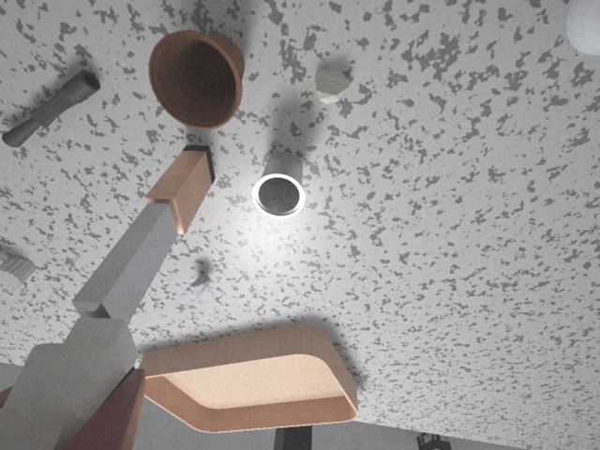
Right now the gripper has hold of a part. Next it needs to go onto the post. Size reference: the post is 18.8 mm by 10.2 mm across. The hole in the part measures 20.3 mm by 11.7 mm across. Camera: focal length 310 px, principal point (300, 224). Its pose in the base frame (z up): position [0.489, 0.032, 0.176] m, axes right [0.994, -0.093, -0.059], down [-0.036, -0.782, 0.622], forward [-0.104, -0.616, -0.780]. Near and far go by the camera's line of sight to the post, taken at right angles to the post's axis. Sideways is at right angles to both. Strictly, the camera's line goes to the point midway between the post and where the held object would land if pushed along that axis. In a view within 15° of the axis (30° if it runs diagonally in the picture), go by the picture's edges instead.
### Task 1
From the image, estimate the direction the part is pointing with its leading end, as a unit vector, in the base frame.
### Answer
[-0.09, 0.04, -1.00]

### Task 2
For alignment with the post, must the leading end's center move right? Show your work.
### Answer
Leading end at (110, 336), post at (94, 324)
Gap along the axis ≈ 1.2 mm
Pushed straight on, it lands at (112, 333)
Its miss has a component of 20.7 px right
Scale that way ≈ 3.15 px/mm
Offset = 20.7 / 3.15 = 6.6 mm
Final answer: no

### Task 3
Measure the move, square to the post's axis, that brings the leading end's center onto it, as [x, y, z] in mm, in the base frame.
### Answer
[-3.7, 5.7, 0.0]

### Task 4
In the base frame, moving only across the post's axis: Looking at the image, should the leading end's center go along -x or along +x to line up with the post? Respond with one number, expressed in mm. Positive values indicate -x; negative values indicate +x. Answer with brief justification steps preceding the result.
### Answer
Move right ≈ -6.6 mm, along [0.74, -0.67, 0.00]
Move farther from the camera ≈ -1.7 mm, along [-0.67, -0.74, 0.00]
x: -6.6 × 0.74 + -1.7 × -0.67 = -3.7 mm
Final answer: +3.7

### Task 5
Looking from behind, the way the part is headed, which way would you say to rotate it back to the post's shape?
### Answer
Counterclockwise.

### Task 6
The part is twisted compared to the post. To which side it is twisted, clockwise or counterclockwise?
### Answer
Clockwise

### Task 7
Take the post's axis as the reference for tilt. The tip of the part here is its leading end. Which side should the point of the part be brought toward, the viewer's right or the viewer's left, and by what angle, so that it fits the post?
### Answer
The viewer's right, 5°

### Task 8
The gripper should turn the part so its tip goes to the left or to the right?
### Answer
So the tip goes to the right.

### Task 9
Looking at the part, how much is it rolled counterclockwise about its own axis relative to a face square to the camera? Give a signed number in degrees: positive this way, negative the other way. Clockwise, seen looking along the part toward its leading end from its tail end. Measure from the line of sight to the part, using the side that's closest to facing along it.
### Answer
+25

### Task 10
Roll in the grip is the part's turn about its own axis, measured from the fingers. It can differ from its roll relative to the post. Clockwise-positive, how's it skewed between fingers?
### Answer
+8°

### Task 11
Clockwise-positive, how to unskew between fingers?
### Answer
-8°

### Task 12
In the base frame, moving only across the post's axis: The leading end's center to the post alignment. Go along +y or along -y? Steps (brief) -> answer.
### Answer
Move right ≈ -6.6 mm, along [0.74, -0.67, 0.00]
Move farther from the camera ≈ -1.7 mm, along [-0.67, -0.74, 0.00]
y: -6.6 × -0.67 + -1.7 × -0.74 = 5.7 mm
Final answer: +y

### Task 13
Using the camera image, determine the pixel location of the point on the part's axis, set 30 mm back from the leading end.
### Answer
(63, 438)

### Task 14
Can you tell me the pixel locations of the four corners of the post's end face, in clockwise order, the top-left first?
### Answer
(76, 310), (94, 311), (111, 336), (94, 335)

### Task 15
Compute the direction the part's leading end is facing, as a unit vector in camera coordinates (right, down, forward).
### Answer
[-0.04, -0.64, 0.76]

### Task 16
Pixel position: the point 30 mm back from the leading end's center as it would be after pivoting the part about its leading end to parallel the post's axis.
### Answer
(51, 437)

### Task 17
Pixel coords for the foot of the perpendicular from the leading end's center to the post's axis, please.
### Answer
(92, 327)
